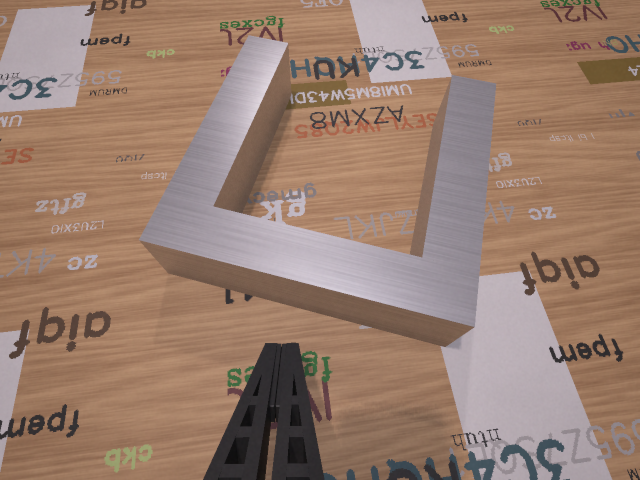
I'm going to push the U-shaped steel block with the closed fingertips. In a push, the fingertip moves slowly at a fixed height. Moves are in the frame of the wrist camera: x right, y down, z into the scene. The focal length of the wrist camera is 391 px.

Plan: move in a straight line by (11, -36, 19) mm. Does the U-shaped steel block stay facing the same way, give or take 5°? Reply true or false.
true
